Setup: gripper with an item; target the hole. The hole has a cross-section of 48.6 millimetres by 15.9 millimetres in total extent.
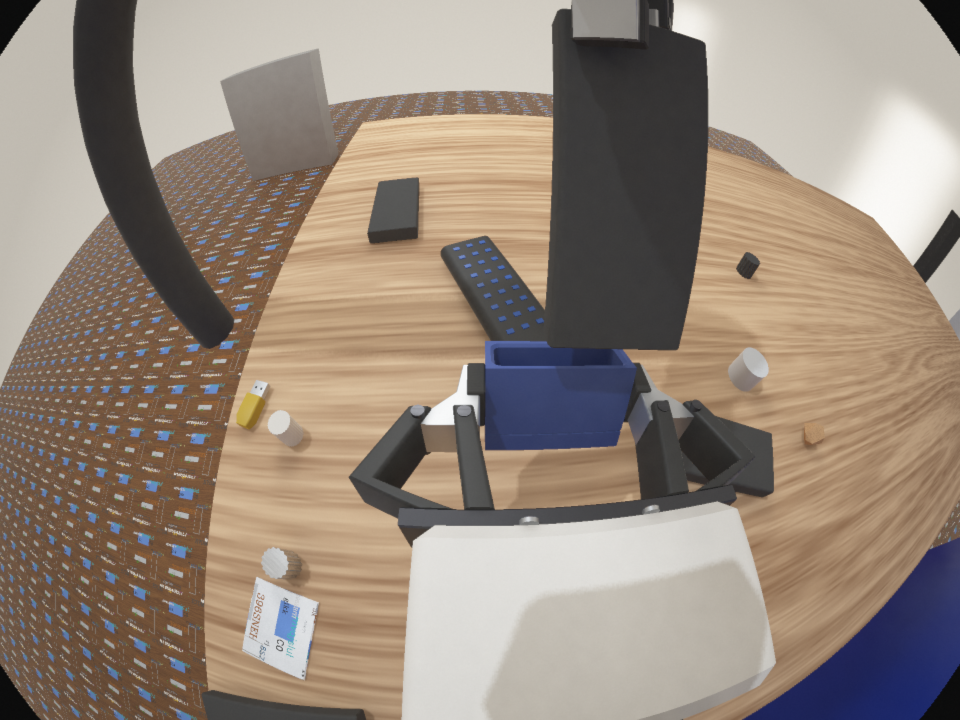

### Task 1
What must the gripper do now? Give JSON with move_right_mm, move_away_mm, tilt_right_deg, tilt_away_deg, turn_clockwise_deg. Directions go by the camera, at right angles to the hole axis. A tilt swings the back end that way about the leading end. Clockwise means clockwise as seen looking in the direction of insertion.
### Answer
{"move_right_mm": -18.4, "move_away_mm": 6.1, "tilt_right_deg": 0, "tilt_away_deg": 0, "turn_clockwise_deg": -2}

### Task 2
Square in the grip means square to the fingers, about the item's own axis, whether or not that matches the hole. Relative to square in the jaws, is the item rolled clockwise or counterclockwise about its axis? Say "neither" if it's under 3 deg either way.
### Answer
Counterclockwise

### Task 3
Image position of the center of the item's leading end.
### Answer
(612, 340)

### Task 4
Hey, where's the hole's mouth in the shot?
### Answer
(558, 353)

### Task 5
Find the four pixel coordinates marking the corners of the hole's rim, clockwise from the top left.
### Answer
(493, 344), (612, 345), (626, 363), (494, 364)

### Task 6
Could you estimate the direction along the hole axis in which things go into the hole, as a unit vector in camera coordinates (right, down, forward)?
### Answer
[0.00, 0.88, 0.47]

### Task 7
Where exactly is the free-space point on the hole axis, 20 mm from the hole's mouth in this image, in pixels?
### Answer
(564, 303)

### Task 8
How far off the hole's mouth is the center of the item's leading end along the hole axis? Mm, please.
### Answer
11.0 mm

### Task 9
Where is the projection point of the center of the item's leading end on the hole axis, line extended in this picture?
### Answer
(561, 326)

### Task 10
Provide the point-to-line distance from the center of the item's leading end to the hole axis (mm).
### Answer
19.4 mm
